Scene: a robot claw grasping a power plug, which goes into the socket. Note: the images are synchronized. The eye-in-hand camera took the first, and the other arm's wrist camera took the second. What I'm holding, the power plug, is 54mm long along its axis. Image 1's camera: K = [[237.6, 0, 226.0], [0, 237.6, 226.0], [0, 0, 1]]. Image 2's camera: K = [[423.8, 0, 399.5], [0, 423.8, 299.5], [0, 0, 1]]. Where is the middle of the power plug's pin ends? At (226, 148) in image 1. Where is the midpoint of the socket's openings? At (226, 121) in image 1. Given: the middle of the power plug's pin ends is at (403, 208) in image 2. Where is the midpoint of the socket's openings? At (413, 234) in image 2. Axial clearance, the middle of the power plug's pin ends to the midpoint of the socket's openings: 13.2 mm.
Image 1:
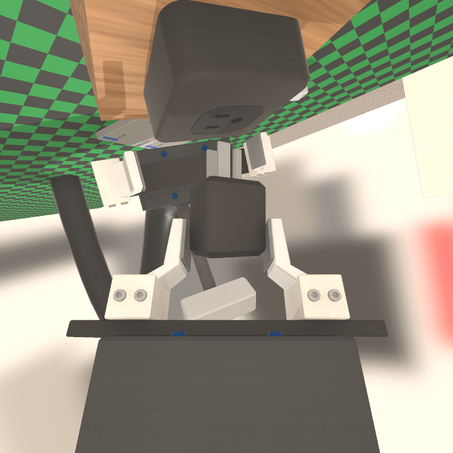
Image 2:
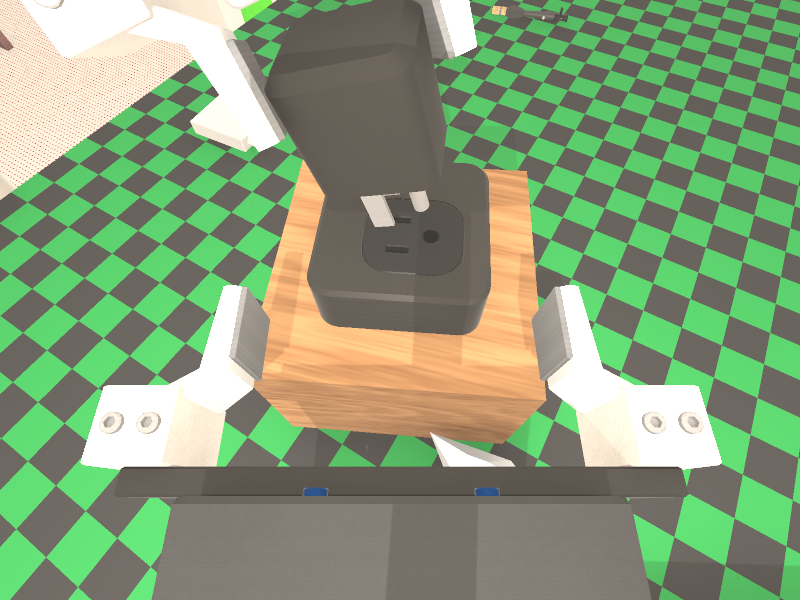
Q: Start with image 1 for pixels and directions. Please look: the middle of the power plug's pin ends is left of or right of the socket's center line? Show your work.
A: Tip at (226, 148), socket at (226, 121)
Gap along the axis ≈ 13.2 mm
Pushed straight in, it lands at (220, 121)
Its miss has a component of 5.7 px left
Scale that way ≈ 1.99 px/mm
Offset = 5.7 / 1.99 = 2.9 mm
=> Left
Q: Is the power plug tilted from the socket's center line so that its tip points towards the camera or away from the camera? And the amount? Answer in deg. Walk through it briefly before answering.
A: If it were straight, the power plug would be seen about 76° from end-on
It's seen about 70° from end-on
Its tail end leans 76 - 70 = 6° towards the camera, so its tip points away from the camera
=> Away, 6°
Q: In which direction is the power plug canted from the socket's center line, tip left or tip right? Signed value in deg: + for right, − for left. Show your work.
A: Tip at (226, 148)
50 mm back along its center line: (226, 246)
If it were straight, that would be at (248, 243)
The difference has a component of 21.5 px left
At about 1.95 px/mm, that's 21.5 / 1.95 = 11.0 mm
Its tail end leans asin(11.0 / 50) = 13° that way, so its tip points right
=> 13
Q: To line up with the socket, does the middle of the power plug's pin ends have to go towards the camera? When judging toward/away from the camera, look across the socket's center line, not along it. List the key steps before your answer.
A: Image 1: tip at (226, 148), socket at (226, 121)
Image 2: tip at (403, 208), socket at (413, 234)
Let g be the gap along the axis, d the offset away from image 1's camera, and s the offset to the right in image 1
s ≈ -2.9 mm
In image 1 it looks 12.0 mm out along the axis: 0.94 g + 0.33 d = 12.0
In image 2 it looks 8.2 mm out along the axis: 0.62 g - 0.7 d + 0.35 s = 8.2
Solving: g = 13.3 mm, d = -1.4 mm
=> No
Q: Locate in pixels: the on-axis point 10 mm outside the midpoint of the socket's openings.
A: (231, 141)
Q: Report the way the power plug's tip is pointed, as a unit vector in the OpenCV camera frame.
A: [0.00, -1.00, 0.03]
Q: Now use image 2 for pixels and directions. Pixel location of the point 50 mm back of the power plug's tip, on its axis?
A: (344, 54)
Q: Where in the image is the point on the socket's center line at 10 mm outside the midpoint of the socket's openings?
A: (413, 215)
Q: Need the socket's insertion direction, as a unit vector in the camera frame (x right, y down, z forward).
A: [0.01, 0.49, 0.87]
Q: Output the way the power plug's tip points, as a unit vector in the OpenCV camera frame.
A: [0.26, 0.48, 0.84]
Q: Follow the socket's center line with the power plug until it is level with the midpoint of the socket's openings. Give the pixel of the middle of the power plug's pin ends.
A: (404, 234)
